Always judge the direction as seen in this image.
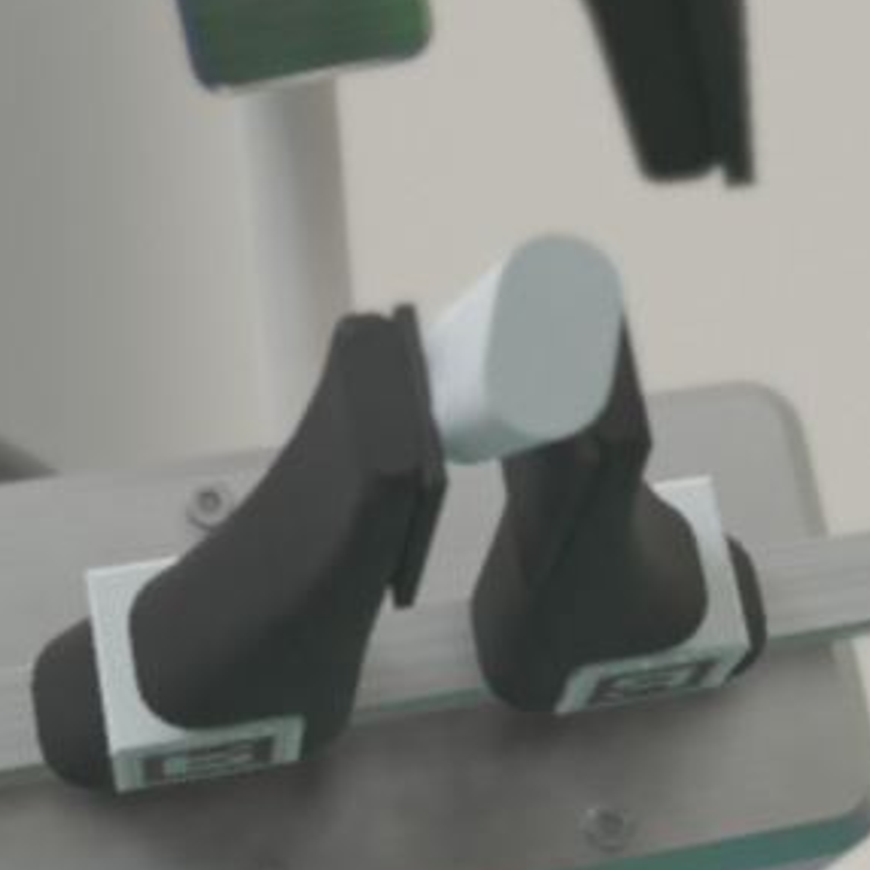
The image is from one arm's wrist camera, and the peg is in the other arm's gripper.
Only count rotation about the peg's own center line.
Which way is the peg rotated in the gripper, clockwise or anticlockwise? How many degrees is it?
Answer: clockwise, 18°

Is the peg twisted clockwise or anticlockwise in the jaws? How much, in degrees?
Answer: clockwise, 18°
